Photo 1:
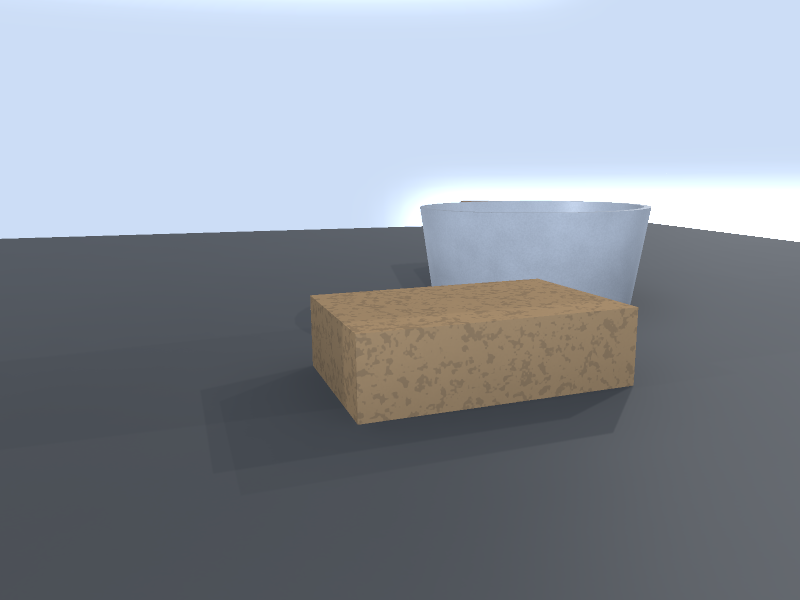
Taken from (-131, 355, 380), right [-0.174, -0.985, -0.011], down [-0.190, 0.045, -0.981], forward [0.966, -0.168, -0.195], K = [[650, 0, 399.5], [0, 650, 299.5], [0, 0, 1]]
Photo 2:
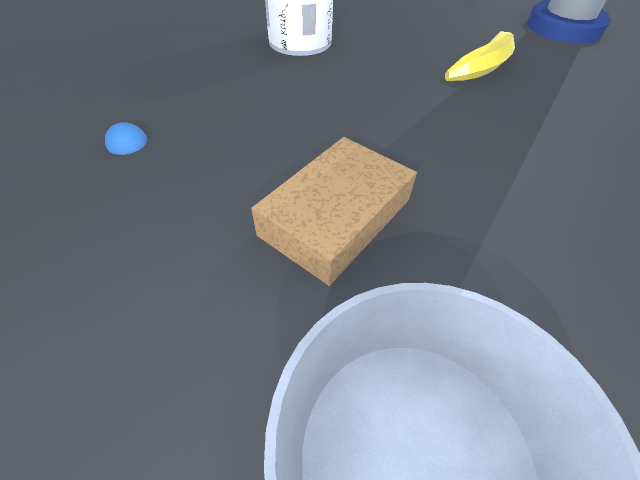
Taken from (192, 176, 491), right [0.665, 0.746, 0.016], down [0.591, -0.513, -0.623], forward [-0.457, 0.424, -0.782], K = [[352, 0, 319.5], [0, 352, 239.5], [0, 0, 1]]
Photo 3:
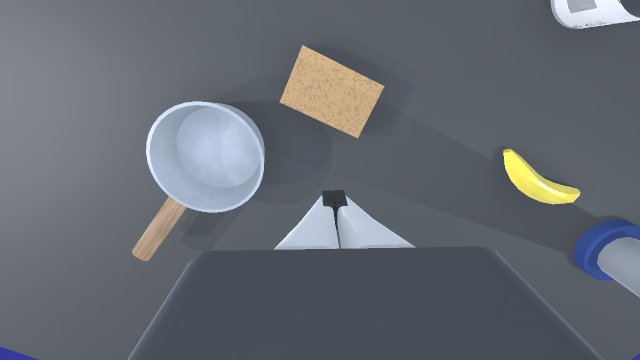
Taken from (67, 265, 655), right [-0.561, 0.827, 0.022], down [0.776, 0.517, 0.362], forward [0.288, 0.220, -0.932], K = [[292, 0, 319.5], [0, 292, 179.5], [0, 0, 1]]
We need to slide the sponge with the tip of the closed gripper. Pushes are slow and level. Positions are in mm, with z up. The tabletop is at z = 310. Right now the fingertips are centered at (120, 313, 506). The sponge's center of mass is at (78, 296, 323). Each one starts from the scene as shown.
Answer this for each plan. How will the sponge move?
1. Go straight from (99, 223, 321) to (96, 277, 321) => It slides, and turns counterclockwise by about 15° (seen from above).
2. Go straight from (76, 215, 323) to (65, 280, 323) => It slides, and turns clockwise by about 15° (seen from above).
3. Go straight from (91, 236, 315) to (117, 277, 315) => It slides, and turns counterclockwise by about 35° (seen from above).
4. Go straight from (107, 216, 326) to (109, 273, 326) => It slides, and turns counterclockwise by about 20° (seen from above).
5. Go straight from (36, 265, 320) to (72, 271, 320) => It slides, and turns counterclockwise by about 25° (seen from above).
